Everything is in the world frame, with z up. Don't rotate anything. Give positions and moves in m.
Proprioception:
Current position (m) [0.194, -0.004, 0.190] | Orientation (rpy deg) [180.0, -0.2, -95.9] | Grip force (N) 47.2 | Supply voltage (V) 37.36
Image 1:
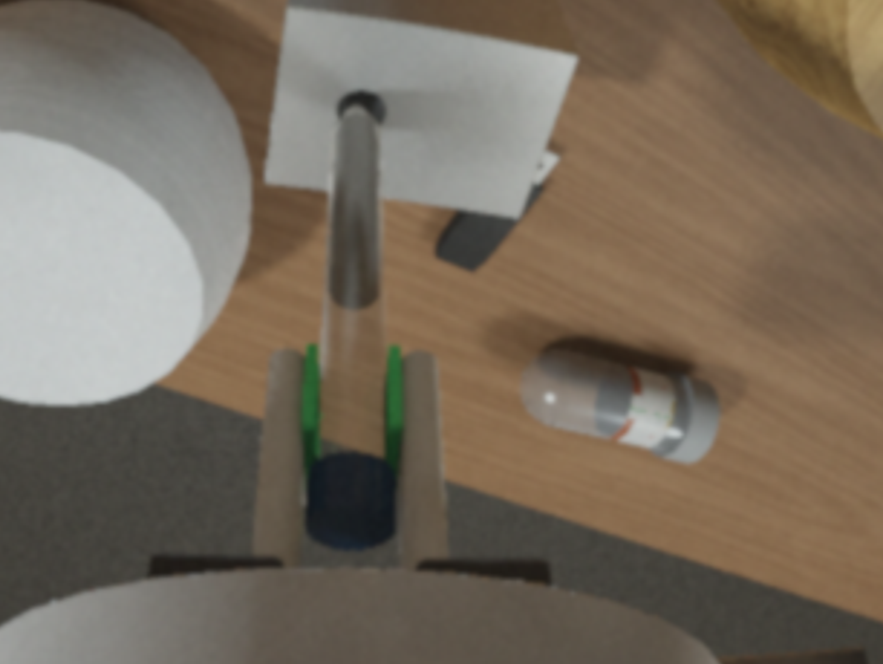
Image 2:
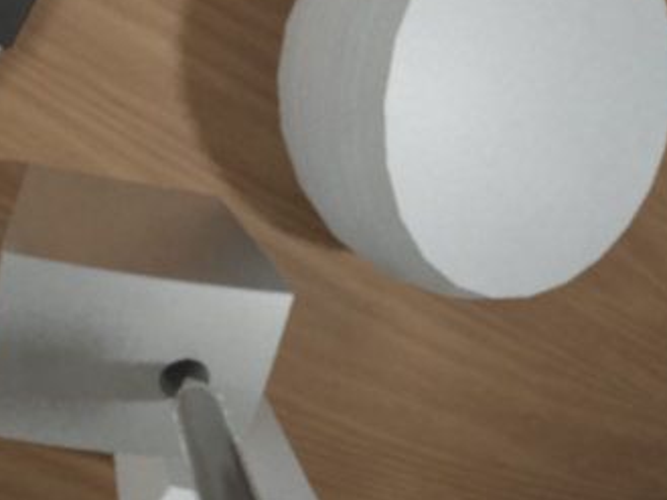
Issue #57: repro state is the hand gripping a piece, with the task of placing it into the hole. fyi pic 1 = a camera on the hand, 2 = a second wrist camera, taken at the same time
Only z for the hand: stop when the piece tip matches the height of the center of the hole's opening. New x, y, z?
[0.194, -0.004, 0.190]
